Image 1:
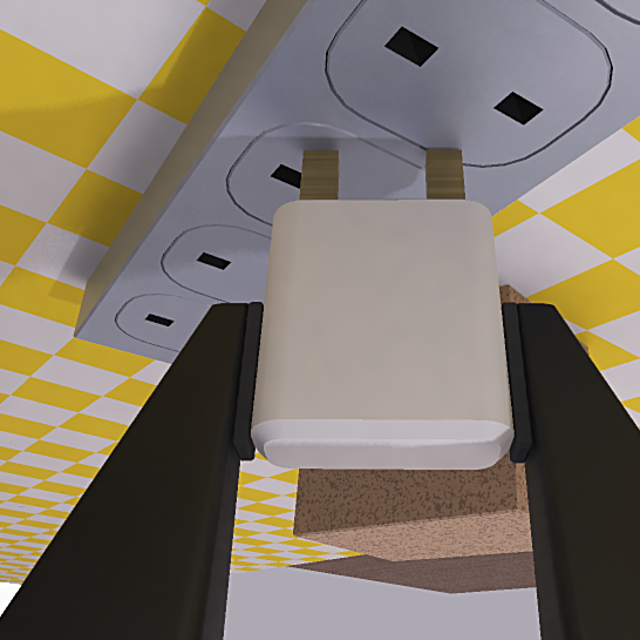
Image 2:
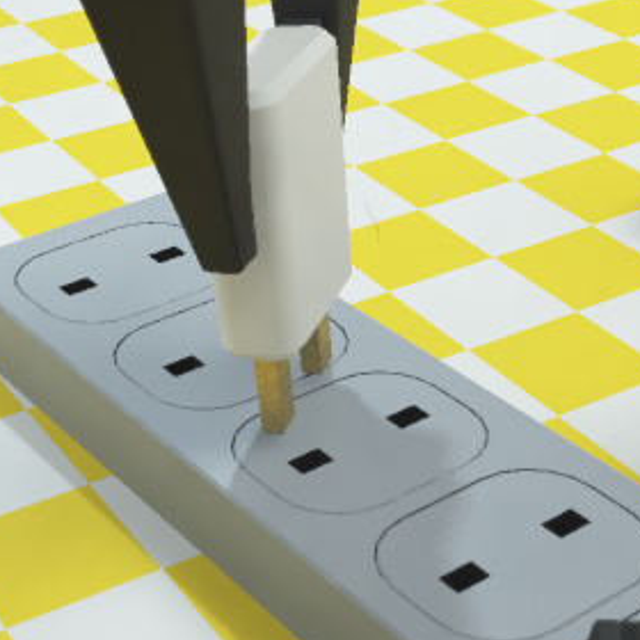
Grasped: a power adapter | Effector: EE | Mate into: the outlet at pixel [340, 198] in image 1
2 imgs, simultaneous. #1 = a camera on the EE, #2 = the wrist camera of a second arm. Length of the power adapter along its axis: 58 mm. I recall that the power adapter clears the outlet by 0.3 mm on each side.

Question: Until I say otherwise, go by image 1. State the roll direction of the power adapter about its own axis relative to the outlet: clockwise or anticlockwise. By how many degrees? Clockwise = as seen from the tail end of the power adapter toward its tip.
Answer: anticlockwise, 34.4°
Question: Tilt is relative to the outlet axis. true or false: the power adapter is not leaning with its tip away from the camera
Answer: false
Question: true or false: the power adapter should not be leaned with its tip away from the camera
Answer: true
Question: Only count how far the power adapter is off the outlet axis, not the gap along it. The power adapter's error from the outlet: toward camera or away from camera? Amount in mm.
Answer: Toward camera, 15 mm.
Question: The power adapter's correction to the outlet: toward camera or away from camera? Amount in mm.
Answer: Away from camera, 15 mm.
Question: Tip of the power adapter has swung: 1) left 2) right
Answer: 1
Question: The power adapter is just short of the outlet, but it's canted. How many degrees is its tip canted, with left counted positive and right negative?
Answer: +2.0°
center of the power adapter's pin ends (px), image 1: (382, 156)
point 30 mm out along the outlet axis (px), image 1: (328, 332)
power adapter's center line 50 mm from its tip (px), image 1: (381, 403)
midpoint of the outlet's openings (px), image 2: (360, 438)
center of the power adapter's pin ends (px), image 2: (298, 395)
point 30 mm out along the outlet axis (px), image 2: (366, 280)
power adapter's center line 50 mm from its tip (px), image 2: (269, 111)
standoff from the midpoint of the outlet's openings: 1 mm
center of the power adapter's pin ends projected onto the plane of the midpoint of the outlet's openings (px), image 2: (298, 399)
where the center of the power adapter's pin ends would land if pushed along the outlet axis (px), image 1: (382, 152)
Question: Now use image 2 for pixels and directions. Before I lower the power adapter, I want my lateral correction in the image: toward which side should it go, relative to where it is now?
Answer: The right.
